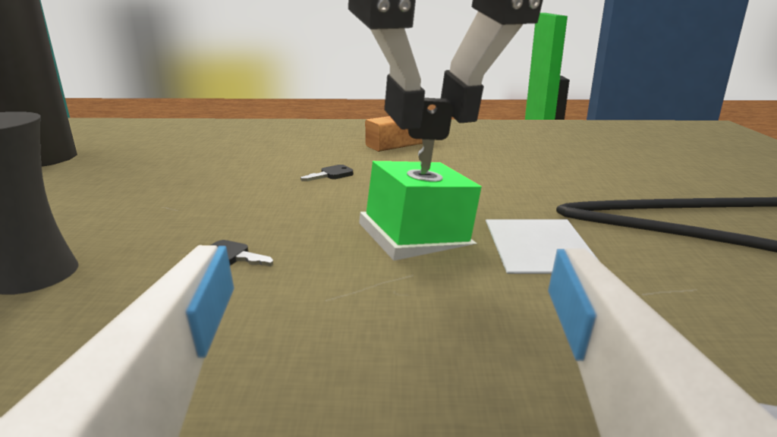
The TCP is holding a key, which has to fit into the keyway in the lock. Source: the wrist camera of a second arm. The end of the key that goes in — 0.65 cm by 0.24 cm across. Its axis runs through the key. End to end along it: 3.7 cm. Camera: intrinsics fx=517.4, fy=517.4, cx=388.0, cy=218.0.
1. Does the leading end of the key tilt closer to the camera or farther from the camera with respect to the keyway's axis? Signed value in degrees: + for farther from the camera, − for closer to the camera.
16
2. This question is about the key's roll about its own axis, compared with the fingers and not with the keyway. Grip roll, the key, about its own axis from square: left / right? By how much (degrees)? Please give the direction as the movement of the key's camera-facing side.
Hard to tell from this view: probably between 35° left and 0°. I'd look again from closer, or from another side.
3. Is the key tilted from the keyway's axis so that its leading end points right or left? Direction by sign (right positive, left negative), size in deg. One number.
1
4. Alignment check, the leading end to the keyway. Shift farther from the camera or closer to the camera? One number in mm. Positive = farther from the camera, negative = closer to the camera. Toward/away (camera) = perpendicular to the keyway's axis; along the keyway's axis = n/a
11
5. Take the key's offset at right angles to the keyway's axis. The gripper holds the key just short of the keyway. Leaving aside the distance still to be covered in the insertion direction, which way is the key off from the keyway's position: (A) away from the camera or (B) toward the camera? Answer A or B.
B
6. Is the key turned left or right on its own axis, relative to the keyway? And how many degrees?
Can't tell exactly from this view: somewhere between 24° left and 11° right. A closer look or another angle would help.
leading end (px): (422, 172)
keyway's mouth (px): (425, 174)
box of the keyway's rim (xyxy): [417, 173, 432, 175]
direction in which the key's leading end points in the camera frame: [-0.08, 0.80, 0.59]
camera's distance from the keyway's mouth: 26.0 cm
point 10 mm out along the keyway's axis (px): (428, 155)
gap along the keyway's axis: 3 mm
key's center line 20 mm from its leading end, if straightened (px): (429, 131)
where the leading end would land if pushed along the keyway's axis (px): (421, 179)
